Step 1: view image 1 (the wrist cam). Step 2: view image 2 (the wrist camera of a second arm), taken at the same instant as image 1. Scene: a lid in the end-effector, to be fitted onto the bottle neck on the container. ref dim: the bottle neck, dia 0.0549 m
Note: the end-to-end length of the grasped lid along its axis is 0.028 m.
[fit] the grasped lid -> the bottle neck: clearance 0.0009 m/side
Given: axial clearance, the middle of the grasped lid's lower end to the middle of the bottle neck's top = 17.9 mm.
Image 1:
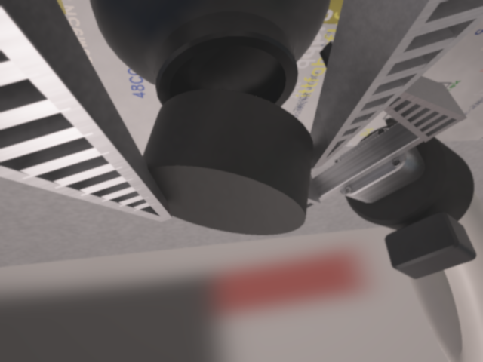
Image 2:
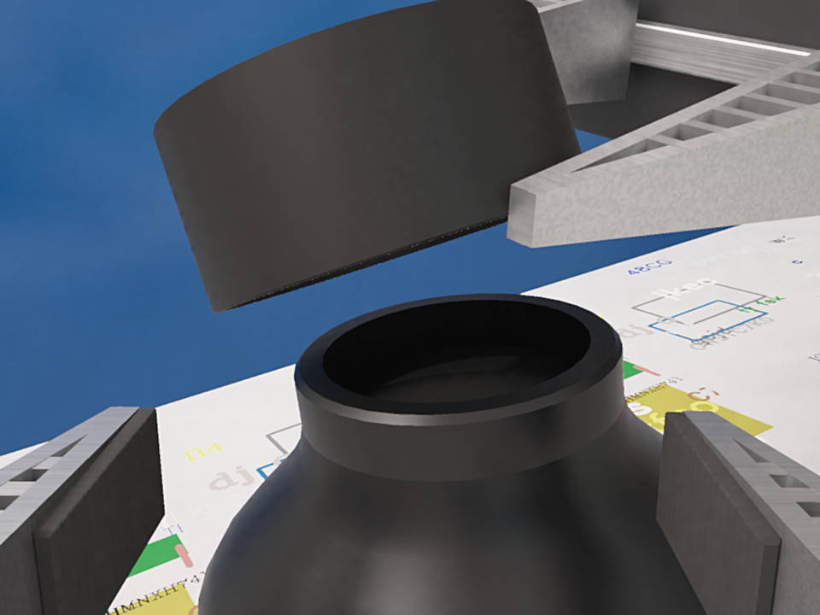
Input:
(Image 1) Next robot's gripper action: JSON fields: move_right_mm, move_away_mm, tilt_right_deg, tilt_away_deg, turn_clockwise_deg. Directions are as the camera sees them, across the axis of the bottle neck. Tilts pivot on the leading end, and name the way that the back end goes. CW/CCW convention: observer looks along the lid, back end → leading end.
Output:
{"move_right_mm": 1.0, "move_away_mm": -8.3, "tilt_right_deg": 19, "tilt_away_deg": 2, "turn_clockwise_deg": 0}
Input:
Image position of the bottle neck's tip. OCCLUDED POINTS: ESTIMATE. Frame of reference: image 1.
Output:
(228, 91)
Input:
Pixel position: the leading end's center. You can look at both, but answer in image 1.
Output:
(234, 142)
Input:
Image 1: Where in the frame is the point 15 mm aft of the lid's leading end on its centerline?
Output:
(226, 176)
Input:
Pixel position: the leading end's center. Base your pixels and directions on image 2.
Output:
(403, 253)
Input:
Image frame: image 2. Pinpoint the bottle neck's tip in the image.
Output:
(454, 343)
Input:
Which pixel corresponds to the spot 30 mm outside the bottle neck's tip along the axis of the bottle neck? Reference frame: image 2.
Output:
(436, 166)
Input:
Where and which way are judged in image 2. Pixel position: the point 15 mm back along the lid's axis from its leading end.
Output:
(373, 161)
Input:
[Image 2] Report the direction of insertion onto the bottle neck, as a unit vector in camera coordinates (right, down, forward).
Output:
[0.11, 0.94, 0.32]
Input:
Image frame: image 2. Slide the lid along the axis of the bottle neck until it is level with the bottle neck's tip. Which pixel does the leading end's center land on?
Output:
(415, 359)
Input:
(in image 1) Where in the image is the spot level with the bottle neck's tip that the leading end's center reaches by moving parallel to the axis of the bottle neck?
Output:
(228, 104)
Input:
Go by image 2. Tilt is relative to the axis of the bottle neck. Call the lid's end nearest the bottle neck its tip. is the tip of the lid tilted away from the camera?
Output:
no
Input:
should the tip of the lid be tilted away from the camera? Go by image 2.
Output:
yes
